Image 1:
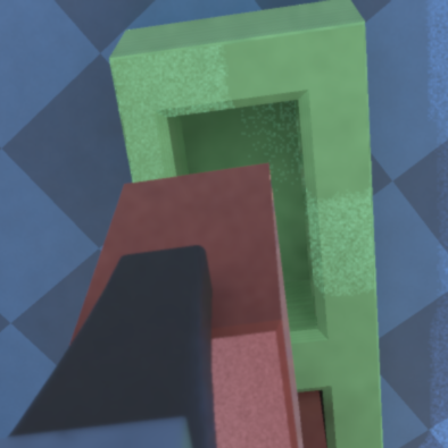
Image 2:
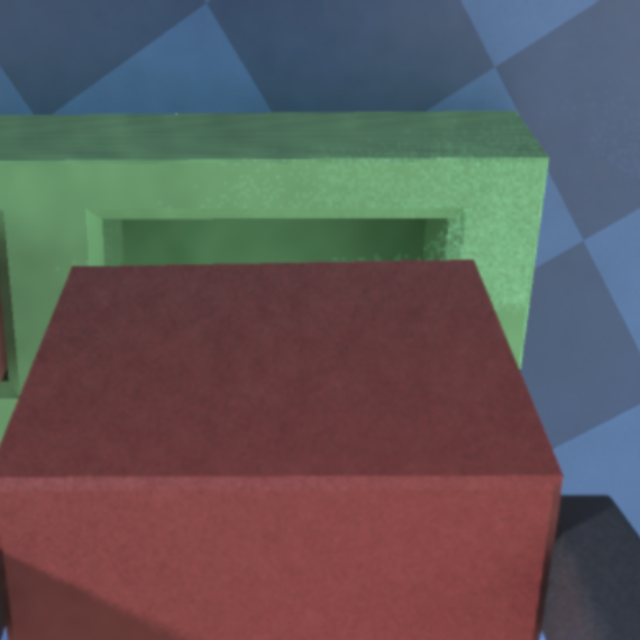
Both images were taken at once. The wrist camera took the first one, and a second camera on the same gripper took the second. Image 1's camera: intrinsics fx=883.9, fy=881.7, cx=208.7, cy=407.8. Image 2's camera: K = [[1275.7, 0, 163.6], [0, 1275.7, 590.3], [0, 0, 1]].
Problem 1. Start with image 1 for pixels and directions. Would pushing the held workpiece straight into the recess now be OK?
No. Move the held workpiece 5 mm right and 1 mm toward the camera. Then slide it straight in.

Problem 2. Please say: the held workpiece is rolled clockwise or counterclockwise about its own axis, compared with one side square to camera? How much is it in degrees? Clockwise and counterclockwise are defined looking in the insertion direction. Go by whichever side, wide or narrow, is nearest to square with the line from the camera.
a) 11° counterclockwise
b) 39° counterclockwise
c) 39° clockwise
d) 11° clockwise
a
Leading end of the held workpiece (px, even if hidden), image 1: [218, 303]
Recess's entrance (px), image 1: [247, 233]
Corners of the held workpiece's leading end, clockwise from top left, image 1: [131, 186], [264, 167], [294, 405], [179, 418]
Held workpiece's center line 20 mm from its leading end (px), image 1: [215, 360]
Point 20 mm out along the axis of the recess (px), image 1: [247, 274]
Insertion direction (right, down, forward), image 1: [0.03, -0.54, 0.84]
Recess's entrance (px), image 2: [272, 308]
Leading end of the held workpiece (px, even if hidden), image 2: [270, 353]
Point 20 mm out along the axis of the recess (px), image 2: [272, 362]
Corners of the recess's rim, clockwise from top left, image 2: [100, 223], [450, 222], [434, 389], [108, 387]
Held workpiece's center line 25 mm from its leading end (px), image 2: [269, 443]
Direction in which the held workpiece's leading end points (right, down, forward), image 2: [0.07, -0.54, 0.84]
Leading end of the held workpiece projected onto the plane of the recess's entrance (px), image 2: [270, 273]
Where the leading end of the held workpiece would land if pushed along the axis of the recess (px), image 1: [221, 238]
